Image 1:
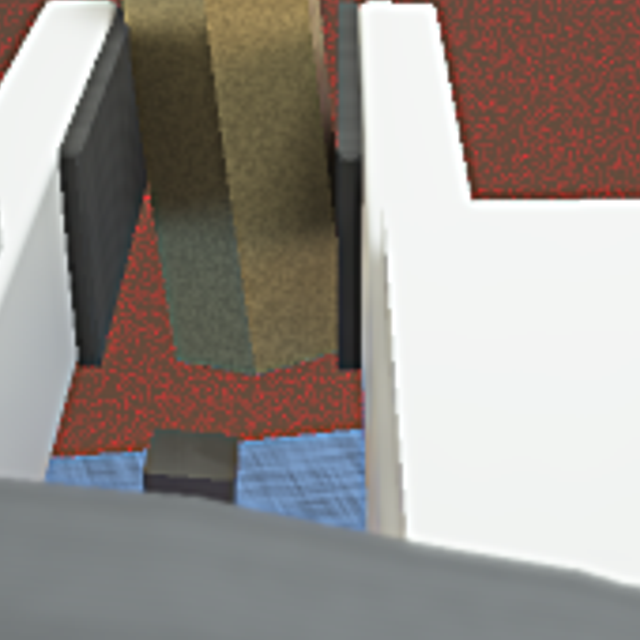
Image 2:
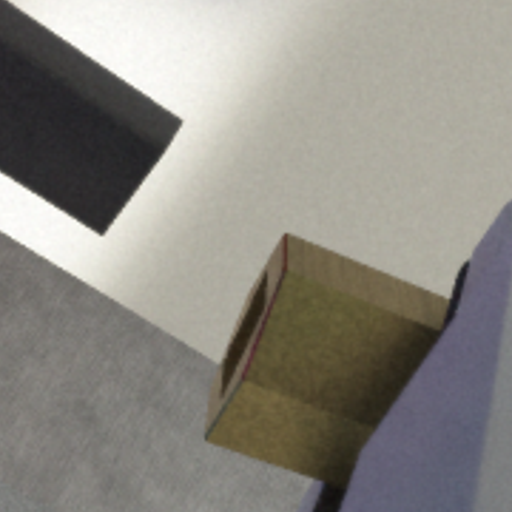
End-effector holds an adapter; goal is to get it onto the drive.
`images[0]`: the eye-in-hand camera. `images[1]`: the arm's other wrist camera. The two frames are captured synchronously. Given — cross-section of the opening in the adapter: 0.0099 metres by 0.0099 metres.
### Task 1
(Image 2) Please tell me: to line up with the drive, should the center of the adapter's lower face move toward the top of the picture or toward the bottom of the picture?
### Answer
Up
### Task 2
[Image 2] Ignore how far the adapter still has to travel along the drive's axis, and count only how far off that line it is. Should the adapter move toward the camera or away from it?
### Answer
toward
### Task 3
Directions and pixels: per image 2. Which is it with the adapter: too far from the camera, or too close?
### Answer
Too far from the camera, 3 mm.
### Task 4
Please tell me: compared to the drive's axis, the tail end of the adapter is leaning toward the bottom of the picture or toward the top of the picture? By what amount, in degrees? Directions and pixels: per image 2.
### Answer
Up, 12 degrees
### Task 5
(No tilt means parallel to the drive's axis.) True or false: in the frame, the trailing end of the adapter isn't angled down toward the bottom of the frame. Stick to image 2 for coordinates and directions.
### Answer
True
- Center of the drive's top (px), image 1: (192, 453)
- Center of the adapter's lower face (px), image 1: (268, 337)
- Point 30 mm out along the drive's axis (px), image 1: (203, 189)
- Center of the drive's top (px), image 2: (144, 177)
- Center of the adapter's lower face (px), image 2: (244, 334)
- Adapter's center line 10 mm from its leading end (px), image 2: (350, 373)
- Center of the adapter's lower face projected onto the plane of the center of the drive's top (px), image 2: (96, 241)
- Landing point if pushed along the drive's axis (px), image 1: (261, 457)
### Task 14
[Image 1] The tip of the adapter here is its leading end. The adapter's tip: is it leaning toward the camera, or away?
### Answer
toward
